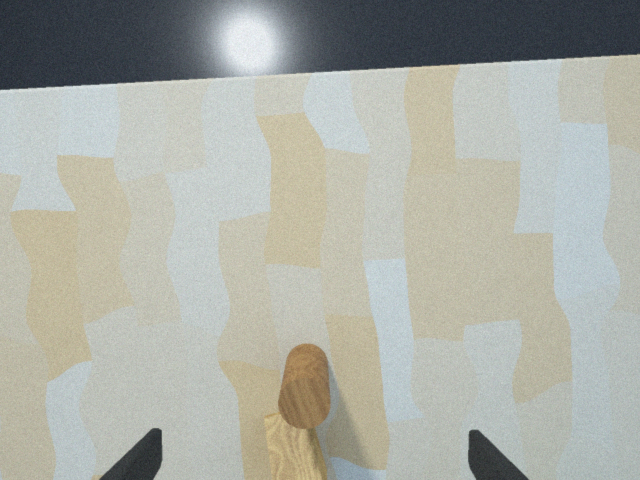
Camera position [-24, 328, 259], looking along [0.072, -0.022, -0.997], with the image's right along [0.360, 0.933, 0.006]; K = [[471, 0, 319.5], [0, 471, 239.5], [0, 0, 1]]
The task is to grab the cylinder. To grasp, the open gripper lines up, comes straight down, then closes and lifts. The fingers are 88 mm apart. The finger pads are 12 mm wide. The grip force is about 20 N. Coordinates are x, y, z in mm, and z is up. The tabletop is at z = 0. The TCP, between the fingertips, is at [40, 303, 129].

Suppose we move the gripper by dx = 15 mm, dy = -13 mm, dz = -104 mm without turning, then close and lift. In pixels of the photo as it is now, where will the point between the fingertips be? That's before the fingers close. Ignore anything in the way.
[303, 377]

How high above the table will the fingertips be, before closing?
25 mm

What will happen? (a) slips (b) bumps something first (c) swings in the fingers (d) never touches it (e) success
e

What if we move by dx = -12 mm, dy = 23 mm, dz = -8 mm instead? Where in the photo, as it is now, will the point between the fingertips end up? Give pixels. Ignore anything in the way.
[372, 369]

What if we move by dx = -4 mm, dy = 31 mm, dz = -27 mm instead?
[395, 363]

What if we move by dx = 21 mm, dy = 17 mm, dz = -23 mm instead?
[385, 450]

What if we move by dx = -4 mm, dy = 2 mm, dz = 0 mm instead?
[317, 430]

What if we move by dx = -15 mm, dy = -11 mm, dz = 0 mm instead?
[259, 411]

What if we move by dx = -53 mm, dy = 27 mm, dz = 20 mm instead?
[342, 245]

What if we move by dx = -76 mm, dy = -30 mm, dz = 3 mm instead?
[110, 239]
